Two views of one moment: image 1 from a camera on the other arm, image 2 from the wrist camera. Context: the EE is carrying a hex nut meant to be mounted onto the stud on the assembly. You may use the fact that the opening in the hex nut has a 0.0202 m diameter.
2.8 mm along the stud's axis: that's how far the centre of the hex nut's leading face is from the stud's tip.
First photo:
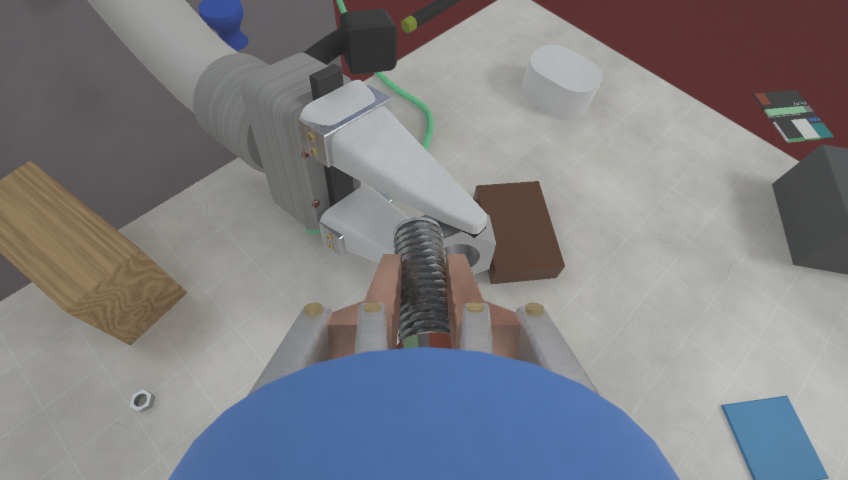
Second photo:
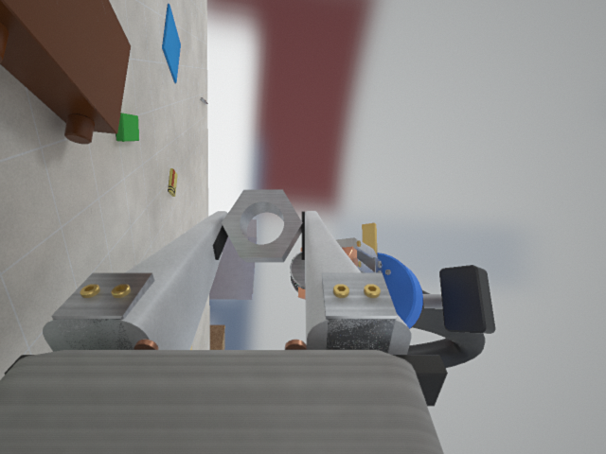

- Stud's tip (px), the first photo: (417, 232)
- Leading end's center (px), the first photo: (457, 258)
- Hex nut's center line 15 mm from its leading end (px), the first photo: (453, 233)
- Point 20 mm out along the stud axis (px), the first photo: (414, 197)
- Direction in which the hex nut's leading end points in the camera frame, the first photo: [0.08, 0.77, -0.64]
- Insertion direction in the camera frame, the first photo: [0.08, 0.77, -0.64]
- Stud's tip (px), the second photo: (309, 268)
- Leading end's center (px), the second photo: (266, 231)
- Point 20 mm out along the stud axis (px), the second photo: (310, 263)
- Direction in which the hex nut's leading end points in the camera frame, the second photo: [0.00, 0.24, 0.97]
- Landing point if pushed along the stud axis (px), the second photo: (267, 232)
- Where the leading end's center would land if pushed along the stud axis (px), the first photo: (458, 263)
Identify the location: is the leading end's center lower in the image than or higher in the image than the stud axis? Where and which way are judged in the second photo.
Higher
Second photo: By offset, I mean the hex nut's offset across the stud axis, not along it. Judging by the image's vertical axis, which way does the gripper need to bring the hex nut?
Down
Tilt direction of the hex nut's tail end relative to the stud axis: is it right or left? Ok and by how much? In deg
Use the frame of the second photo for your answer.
0°
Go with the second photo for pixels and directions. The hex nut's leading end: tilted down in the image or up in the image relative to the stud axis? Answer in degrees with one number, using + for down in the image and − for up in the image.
0
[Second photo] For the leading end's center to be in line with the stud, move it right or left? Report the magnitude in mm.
Right, 21.8 mm
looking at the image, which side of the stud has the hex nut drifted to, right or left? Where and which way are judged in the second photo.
left
